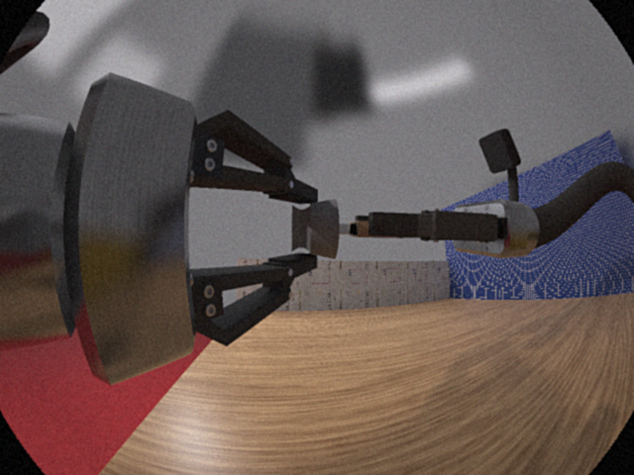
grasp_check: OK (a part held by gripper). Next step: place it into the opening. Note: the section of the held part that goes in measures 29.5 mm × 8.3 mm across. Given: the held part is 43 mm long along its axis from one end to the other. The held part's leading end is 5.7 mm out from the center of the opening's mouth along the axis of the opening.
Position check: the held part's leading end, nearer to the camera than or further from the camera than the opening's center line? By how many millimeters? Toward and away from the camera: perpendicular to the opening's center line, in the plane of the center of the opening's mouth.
Can't tell exactly from this view: probably between 7.0 mm nearer and 9.0 mm further. I'd look again from closer, or from another side.
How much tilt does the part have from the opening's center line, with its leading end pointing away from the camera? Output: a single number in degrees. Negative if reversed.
0
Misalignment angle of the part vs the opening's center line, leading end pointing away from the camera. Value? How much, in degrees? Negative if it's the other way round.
0
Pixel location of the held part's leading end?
(346, 229)
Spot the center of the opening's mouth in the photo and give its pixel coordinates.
(353, 229)
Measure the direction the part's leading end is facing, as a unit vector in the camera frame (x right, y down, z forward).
[1.00, 0.01, 0.06]
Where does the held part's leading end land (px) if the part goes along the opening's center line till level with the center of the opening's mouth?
(353, 229)
